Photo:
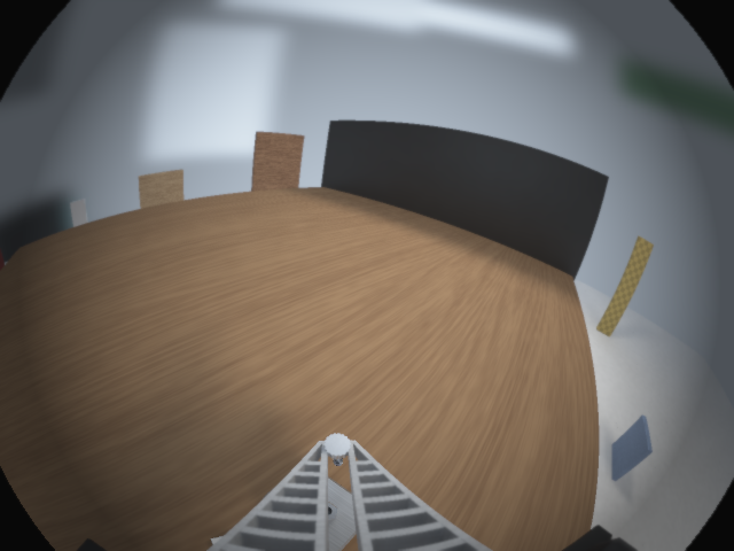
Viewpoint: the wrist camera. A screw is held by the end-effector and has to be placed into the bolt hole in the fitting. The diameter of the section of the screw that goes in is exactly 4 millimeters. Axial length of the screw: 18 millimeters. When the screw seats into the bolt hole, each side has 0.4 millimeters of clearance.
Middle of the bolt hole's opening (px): (327, 510)
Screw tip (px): (338, 462)
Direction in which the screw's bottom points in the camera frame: [-0.08, 0.87, 0.48]

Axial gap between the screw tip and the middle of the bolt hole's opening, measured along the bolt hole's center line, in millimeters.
Unclear when looking along the axis: probably 26 to 41 mm. A look from the side would settle it.
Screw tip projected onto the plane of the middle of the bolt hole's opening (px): (334, 484)
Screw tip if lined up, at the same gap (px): (329, 495)

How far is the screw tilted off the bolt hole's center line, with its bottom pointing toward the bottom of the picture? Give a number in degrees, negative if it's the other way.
-1

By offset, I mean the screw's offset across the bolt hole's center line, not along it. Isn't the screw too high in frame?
Yes

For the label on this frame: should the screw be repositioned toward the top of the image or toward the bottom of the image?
Bottom

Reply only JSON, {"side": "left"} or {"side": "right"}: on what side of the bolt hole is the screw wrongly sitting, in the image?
{"side": "right"}

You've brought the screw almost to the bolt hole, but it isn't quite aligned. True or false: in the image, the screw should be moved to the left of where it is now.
True
